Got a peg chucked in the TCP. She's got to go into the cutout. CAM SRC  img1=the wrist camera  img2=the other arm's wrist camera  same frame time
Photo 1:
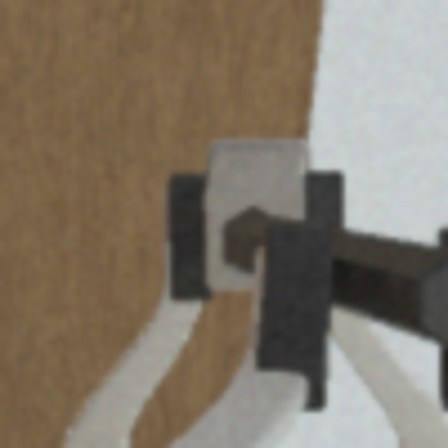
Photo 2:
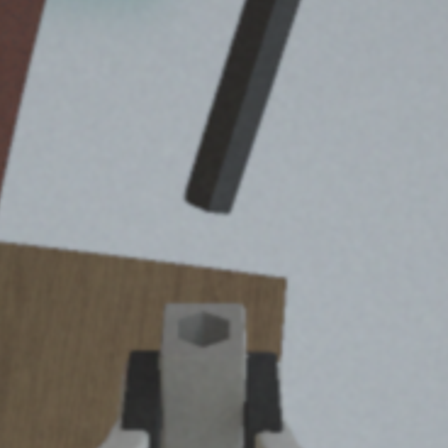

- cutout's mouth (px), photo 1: [254, 239]
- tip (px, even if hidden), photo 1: [248, 243]
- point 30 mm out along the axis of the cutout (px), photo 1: [245, 297]
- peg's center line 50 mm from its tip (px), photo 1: [350, 271]
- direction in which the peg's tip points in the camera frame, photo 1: [-0.28, -0.05, 0.96]
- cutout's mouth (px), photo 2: [203, 328]
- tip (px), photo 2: [206, 205]
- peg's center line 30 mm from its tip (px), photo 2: [257, 44]
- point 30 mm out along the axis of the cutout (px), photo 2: [205, 185]
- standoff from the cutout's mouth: 22.9 mm
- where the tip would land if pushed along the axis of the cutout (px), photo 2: [204, 310]
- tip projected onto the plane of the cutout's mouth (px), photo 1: [254, 203]
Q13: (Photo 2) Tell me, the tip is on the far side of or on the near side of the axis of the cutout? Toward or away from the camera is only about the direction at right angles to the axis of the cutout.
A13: far side
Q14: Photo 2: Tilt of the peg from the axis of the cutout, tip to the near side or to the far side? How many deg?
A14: near side, 13°
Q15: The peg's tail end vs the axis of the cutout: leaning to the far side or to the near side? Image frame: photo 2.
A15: far side
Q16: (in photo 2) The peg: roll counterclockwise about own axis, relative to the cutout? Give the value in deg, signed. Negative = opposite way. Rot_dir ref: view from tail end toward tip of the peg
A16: 0
